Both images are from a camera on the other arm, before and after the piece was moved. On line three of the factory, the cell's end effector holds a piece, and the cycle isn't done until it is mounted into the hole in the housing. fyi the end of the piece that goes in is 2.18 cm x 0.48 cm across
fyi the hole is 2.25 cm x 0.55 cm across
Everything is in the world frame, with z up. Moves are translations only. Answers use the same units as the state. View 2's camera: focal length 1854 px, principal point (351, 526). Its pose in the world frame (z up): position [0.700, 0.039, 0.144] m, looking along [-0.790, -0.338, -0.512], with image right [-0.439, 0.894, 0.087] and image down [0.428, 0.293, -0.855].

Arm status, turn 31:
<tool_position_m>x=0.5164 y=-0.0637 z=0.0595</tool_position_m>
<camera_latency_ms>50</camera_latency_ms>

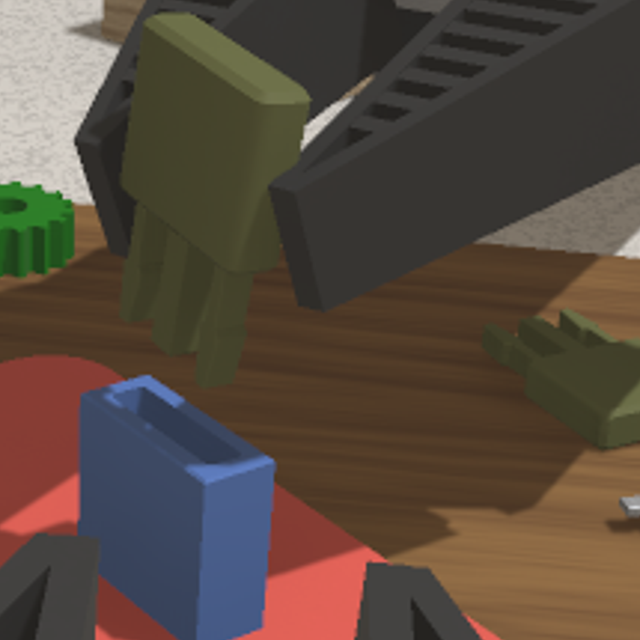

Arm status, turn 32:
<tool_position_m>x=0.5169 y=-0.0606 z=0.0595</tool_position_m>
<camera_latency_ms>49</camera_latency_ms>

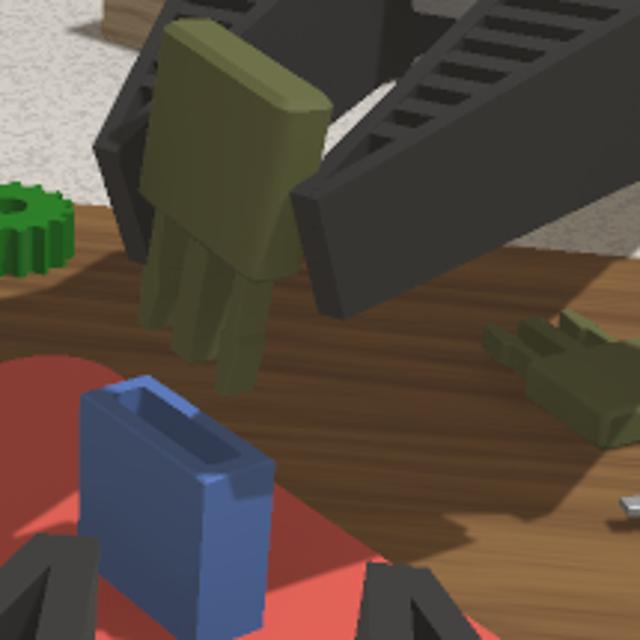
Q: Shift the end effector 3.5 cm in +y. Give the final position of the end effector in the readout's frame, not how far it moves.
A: x=0.5169 y=-0.0256 z=0.0595
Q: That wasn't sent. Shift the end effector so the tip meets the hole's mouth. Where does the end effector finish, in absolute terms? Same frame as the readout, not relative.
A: x=0.5157 y=-0.0635 z=0.0483
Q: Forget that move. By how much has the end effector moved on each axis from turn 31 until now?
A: x=0.0005 y=0.0031 z=0.0000
